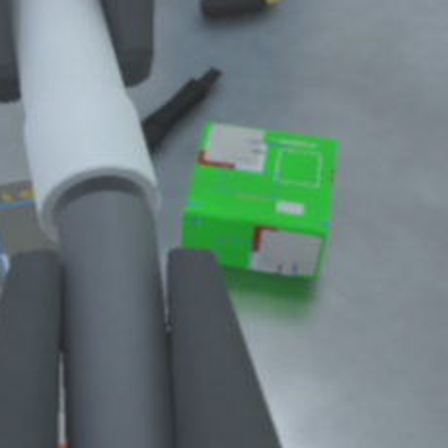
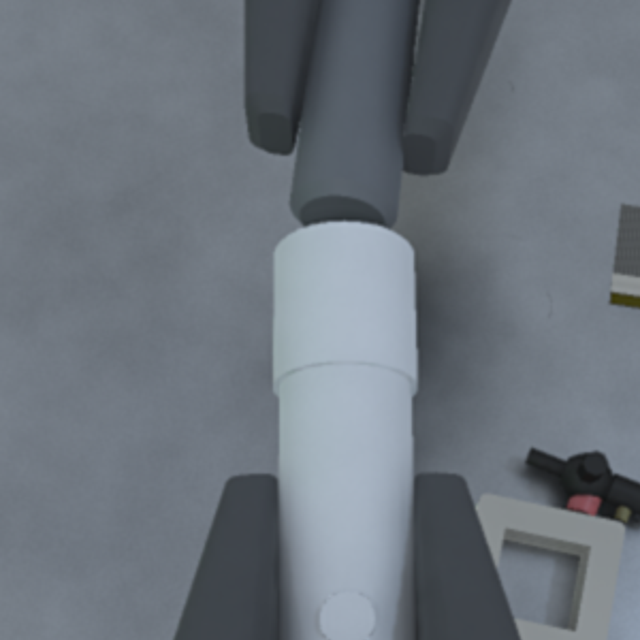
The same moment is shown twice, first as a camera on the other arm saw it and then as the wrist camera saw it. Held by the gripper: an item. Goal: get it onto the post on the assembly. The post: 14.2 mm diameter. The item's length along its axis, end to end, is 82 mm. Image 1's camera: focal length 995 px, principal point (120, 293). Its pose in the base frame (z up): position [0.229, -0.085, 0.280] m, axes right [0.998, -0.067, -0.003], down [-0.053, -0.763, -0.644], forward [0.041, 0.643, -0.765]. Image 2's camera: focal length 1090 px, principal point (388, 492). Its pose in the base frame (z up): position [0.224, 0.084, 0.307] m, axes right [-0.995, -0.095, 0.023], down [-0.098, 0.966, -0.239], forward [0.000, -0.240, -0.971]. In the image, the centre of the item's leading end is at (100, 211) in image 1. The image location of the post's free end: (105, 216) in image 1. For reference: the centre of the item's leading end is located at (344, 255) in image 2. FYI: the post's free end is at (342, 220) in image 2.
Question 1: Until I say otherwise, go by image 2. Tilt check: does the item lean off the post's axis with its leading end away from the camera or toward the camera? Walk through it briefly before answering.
Leading end at (344, 255)
30 mm back along its center line: (346, 474)
If it were straight, that would be at (318, 470)
The difference has a component of 3.0 px away from the camera
At about 2.65 px/mm, that's 3.0 / 2.65 = 1.1 mm
Its back end leans asin(1.1 / 30) = 2° that way, so its leading end points toward the camera
Final answer: Toward

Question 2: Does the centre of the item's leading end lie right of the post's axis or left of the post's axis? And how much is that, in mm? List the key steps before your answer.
Leading end at (344, 255), post at (342, 220)
Gap along the axis ≈ 3.5 mm
Pushed straight on, it lands at (347, 232)
Its miss has a component of 6.1 px right
Scale that way ≈ 7.65 px/mm
Offset = 6.1 / 7.65 = 0.8 mm
Final answer: Right, 0.8 mm

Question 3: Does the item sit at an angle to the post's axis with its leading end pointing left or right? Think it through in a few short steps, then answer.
Leading end at (344, 255)
30 mm back along its center line: (346, 474)
If it were straight, that would be at (318, 470)
The difference has a component of 28.2 px right
At about 8.12 px/mm, that's 28.2 / 8.12 = 3.5 mm
Its back end leans asin(3.5 / 30) = 7° that way, so its leading end points left
Final answer: Left

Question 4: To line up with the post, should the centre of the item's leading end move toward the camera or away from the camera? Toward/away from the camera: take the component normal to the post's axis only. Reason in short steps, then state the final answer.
Image 2: leading end at (344, 255), post at (342, 220)
Image 1: leading end at (100, 211), post at (105, 216)
Let g be the gap along the axis, d the offset away from image 2's camera, and s the offset to the right in image 2
s ≈ 0.8 mm
In image 2 it looks 4.4 mm out along the axis: 0.85 g + 0.53 d = 4.4
In image 1 it looks 0.9 mm out along the axis: 0.77 g - 0.64 d - 0.02 s = 0.9
Solving: g = 3.5 mm, d = 2.7 mm
Final answer: Toward
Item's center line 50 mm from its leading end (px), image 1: (53, 10)
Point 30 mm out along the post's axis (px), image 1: (94, 74)
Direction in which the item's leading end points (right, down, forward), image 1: [0.18, 0.77, -0.61]
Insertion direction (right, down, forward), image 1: [0.07, 0.81, -0.58]
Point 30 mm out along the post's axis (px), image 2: (316, 434)
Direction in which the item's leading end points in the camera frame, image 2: [-0.02, -0.96, 0.27]
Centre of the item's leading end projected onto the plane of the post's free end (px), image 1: (101, 229)
